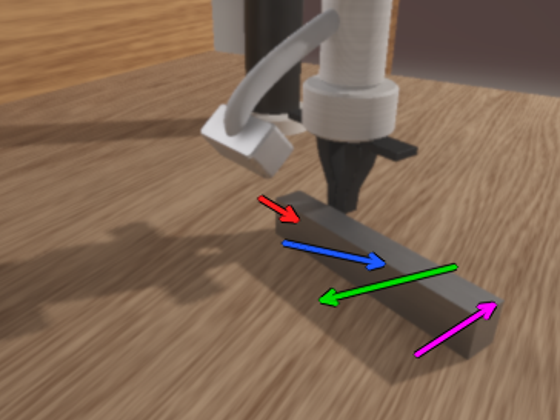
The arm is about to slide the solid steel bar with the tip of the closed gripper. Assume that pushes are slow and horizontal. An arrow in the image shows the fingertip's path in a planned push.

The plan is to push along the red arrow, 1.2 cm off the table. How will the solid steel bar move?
It slides along with almost no turn.
